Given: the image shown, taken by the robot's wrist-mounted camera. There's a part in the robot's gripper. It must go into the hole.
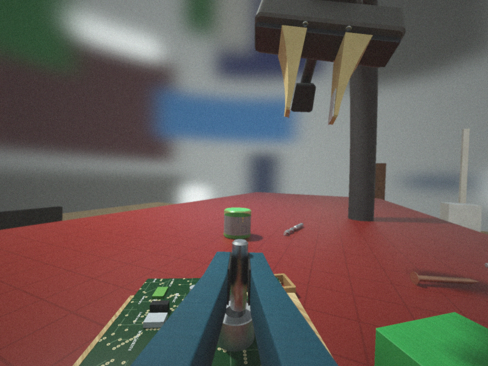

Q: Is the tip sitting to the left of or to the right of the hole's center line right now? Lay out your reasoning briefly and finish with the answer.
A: Tip at [238, 308], hole at [235, 311]
Gap along the axis ≈ 1.0 mm
Pushed straight in, it lands at [238, 310]
Its miss has a component of 2.8 px right
Scale that way ≈ 2.11 px/mm
Offset = 2.8 / 2.11 = 1.3 mm
Final answer: right
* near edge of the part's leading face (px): [238, 312]
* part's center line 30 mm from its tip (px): [240, 245]
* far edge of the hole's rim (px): [235, 305]
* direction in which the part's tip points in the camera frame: [-0.03, 1.00, 0.02]
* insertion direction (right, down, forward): [-0.03, 1.00, 0.02]
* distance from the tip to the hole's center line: 1.4 mm
